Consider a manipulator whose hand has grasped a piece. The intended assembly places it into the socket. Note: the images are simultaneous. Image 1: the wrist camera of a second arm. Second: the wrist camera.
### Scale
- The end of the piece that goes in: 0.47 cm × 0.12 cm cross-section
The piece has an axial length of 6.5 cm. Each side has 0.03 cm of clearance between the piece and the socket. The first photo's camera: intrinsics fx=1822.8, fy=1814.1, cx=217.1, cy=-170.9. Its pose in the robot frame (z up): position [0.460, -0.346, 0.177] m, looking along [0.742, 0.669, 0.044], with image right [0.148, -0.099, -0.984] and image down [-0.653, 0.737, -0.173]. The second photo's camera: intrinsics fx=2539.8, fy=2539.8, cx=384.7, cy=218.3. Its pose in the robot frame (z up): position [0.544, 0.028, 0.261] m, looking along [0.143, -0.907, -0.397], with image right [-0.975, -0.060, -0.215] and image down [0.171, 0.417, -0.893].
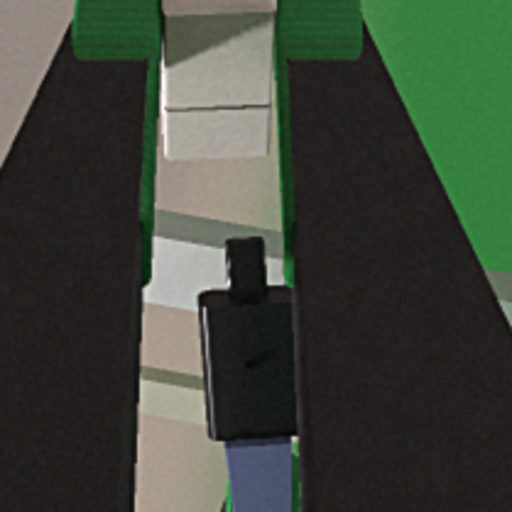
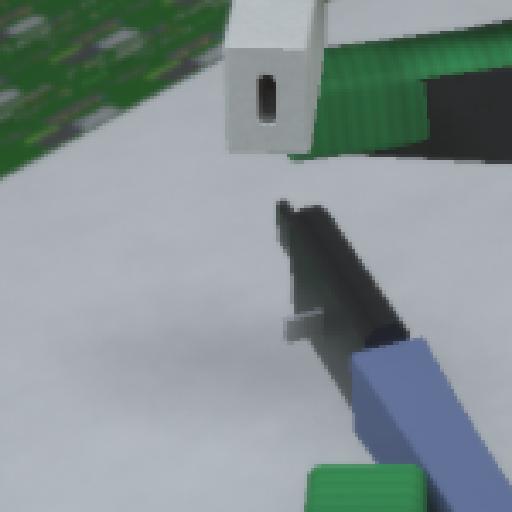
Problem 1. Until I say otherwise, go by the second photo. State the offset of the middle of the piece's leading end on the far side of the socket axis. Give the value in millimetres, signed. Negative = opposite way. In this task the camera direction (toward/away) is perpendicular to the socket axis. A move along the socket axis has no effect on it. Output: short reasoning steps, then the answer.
The second photo: leading end at (283, 221), socket at (266, 100)
The first photo: leading end at (244, 240), socket at (215, 131)
Let g be the gap along the axis, d the offset away from the second photo's camera, and s the offset to the right in the second photo
s ≈ 3.2 mm
In the second photo it looks 10.1 mm out along the axis: 0.46 g + 0.89 d - 0.01 s = 10.1
In the first photo it looks 12.2 mm out along the axis: 0.63 g - 0.2 d + 0.75 s = 12.2
Solving: g = 16.5 mm, d = 2.9 mm
Answer: 2.9
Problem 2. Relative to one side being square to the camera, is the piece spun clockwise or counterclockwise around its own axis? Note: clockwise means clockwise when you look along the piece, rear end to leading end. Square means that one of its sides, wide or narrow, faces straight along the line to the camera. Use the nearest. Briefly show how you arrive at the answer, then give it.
Across its leading end, its midline runs from (276, 222) to (289, 219)
Square to the camera, that would run from (277, 224) to (288, 217)
So it's rolled about 24° clockwise
Answer: clockwise
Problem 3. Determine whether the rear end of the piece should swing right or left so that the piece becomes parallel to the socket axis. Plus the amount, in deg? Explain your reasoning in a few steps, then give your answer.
Leading end at (283, 221)
30 mm back along its center line: (407, 414)
If it were straight, that would be at (253, 414)
The difference has a component of 152.6 px right
At about 12.93 px/mm, that's 152.6 / 12.93 = 11.8 mm
Its rear end leans asin(11.8 / 30) = 23° that way, so its leading end points left
Answer: left, 23°
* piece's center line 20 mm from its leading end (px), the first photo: (254, 387)
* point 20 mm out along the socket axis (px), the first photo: (213, 240)
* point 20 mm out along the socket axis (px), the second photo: (247, 206)
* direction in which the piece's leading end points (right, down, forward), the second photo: [-0.35, -0.50, 0.79]
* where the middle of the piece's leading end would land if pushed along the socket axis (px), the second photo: (296, 133)
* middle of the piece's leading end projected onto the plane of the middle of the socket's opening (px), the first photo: (248, 149)
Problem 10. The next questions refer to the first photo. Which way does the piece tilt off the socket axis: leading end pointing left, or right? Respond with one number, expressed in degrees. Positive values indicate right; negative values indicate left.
-5
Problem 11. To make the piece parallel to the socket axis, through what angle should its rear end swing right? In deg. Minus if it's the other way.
-5
